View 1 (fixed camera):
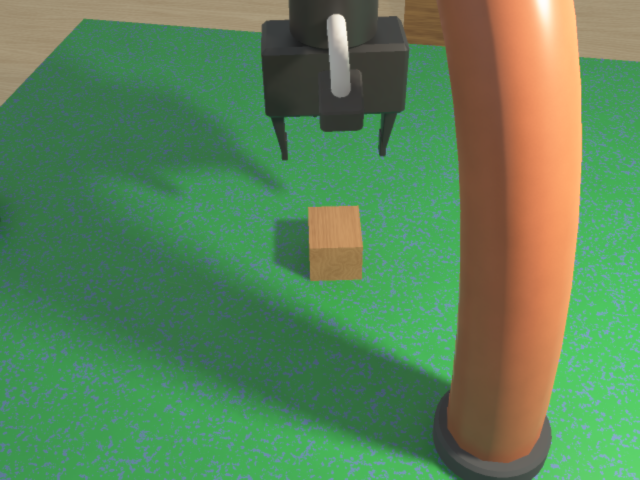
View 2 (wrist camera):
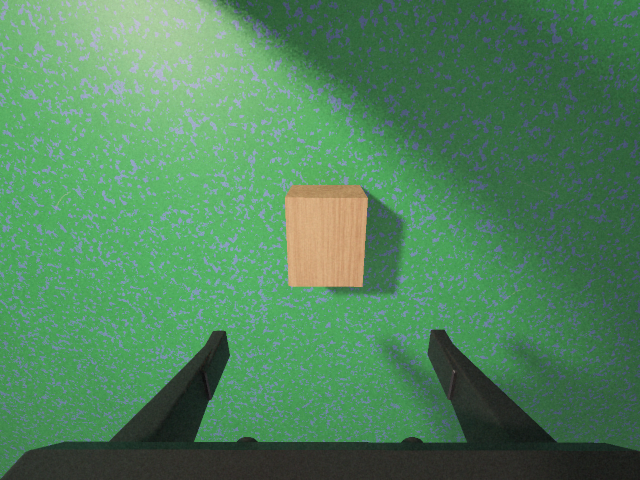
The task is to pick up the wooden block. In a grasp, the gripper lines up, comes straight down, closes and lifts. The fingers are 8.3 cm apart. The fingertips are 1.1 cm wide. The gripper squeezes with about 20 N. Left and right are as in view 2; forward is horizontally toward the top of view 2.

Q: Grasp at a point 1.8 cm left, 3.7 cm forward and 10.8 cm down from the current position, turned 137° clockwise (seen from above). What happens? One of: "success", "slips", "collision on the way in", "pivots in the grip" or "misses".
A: slips
